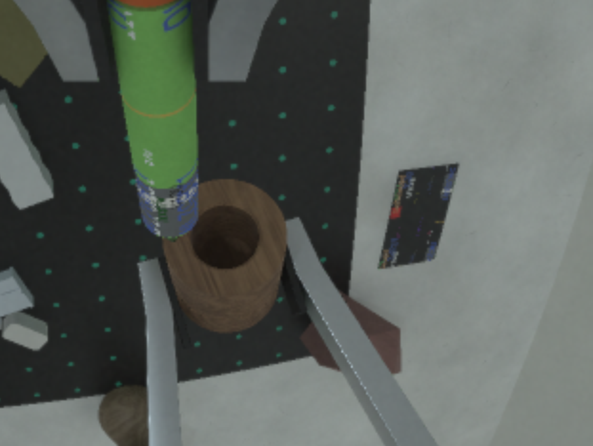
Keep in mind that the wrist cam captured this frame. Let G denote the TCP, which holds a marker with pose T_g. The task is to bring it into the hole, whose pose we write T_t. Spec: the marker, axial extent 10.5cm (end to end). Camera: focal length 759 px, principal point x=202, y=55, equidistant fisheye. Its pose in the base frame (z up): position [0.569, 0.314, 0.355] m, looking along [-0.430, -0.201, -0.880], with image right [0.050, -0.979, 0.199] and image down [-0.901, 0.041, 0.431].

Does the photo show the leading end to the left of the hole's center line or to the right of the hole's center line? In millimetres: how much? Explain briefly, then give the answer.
Leading end at x=173, y=240, hole at x=224, y=235
Gap along the axis ≈ 9.7 mm
Pushed straight in, it lands at x=175, y=252
Its miss has a component of 50.8 px to the left
Scale that way ≈ 3.79 px/mm
Offset = 50.8 / 3.79 = 13.4 mm
Answer: 13.4 mm left
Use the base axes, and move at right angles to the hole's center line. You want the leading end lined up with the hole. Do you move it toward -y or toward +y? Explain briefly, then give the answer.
Move to the right ≈ 13.4 mm, along [0.14, -0.98, 0.12]
Move further from the camera ≈ 3.0 mm, along [0.50, -0.03, -0.86]
y: 13.4 × -0.98 + 3.0 × -0.03 = -13.2 mm
Answer: -y
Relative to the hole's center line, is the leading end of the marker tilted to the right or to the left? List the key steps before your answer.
Leading end at x=173, y=240
50 mm back along its center line: x=162, y=136
If it were straight, that would be at x=154, y=153
The difference has a component of 9.9 px to the right
At about 5.15 px/mm, that's 9.9 / 5.15 = 1.9 mm
Its back end leans asin(1.9 / 50) = 2° that way, so its leading end points to the left
Answer: left
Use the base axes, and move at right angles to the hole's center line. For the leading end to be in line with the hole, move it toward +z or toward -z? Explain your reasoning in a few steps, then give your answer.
Move to the right ≈ 13.4 mm, along [0.14, -0.98, 0.12]
Move further from the camera ≈ 3.0 mm, along [0.50, -0.03, -0.86]
z: 13.4 × 0.12 + 3.0 × -0.86 = -1.0 mm
Answer: -z
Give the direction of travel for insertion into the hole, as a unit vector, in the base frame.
[-0.85, -0.18, -0.49]
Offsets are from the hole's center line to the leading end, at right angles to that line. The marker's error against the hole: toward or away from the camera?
Toward
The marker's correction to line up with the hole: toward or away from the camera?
Away
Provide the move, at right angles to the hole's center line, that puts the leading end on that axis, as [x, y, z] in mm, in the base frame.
[3.4, -13.3, -1.0]
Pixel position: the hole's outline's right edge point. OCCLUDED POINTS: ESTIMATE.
x=258, y=231
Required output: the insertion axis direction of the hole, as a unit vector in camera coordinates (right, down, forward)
[0.04, 0.55, 0.83]
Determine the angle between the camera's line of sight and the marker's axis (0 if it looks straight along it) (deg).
24
